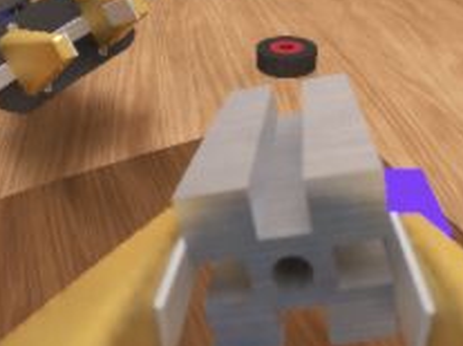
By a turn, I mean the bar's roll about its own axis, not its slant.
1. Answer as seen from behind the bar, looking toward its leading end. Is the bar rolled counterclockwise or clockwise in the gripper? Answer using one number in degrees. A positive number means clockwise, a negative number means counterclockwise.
-11

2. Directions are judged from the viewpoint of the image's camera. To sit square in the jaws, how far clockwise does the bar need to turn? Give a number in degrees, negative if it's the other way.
+11
